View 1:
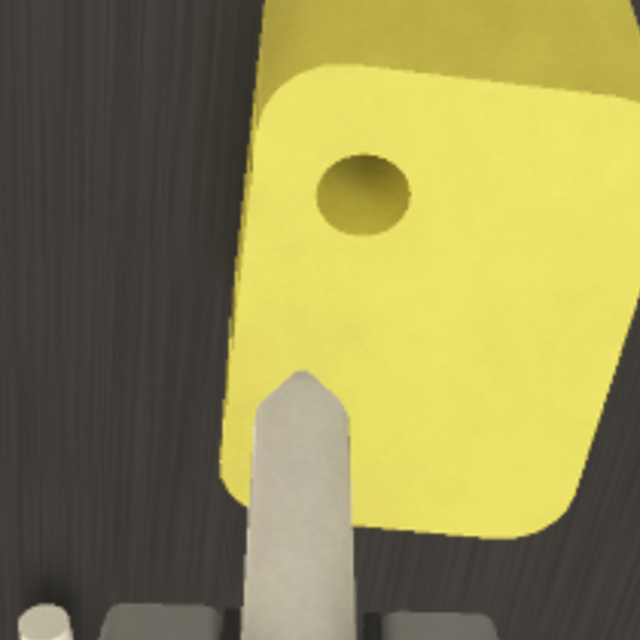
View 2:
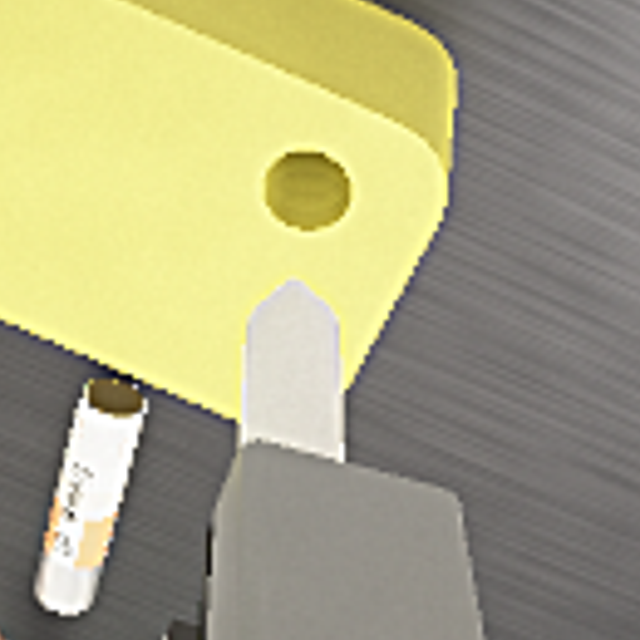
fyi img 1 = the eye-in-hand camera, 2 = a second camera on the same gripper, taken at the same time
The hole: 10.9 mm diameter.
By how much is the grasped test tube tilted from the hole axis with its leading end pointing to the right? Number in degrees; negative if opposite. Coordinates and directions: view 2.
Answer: -7

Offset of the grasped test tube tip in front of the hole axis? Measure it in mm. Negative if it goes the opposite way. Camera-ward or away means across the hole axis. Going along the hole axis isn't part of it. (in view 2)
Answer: 6.6

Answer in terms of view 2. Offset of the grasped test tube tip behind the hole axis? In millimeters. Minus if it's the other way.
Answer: -6.6

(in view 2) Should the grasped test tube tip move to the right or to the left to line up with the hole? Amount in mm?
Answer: left, 1.3 mm

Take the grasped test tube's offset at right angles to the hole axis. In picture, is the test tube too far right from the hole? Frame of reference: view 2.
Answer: Yes
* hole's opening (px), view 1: (363, 196)
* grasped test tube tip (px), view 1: (302, 379)
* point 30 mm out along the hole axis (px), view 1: (368, 356)
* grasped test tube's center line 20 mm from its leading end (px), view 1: (300, 499)
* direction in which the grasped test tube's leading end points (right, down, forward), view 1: [-0.01, -0.58, 0.81]
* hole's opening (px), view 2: (307, 190)
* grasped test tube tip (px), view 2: (293, 288)
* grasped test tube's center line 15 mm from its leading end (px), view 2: (292, 374)
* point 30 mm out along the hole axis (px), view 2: (273, 314)
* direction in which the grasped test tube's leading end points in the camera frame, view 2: [-0.01, -0.58, 0.81]
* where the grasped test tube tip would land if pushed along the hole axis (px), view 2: (330, 146)
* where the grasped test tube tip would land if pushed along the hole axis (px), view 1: (305, 189)

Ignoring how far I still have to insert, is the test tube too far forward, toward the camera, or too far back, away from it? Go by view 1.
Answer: It's too far forward.

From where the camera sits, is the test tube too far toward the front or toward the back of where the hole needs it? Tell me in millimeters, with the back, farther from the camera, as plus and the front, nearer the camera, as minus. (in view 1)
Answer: -1.0 mm
